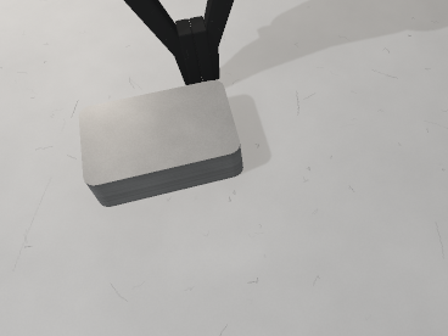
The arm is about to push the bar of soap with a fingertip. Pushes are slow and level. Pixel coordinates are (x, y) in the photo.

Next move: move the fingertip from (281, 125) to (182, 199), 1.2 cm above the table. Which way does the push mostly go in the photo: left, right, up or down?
left

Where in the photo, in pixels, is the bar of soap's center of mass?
(162, 141)

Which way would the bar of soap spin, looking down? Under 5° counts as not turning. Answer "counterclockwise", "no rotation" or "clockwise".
clockwise
